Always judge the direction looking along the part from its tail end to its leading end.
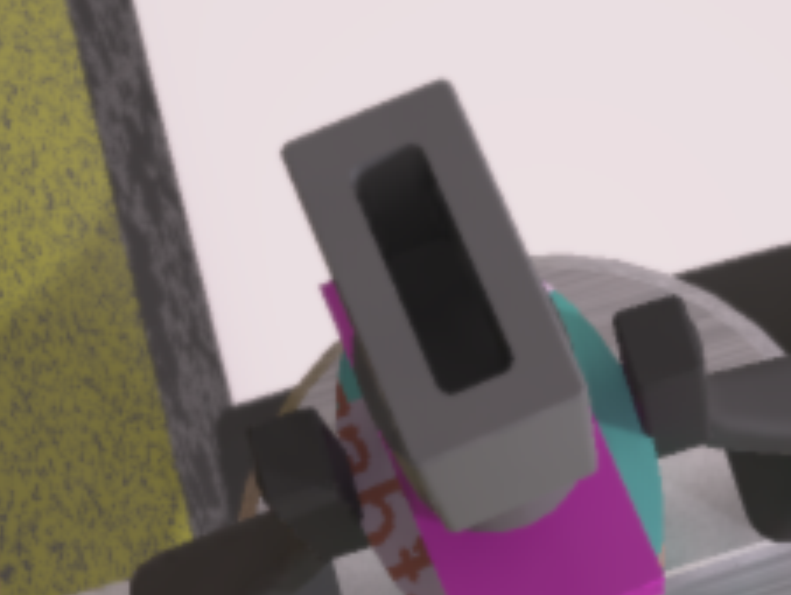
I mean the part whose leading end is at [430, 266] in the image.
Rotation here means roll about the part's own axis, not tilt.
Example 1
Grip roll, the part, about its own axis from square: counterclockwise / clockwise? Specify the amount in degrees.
6.7° clockwise
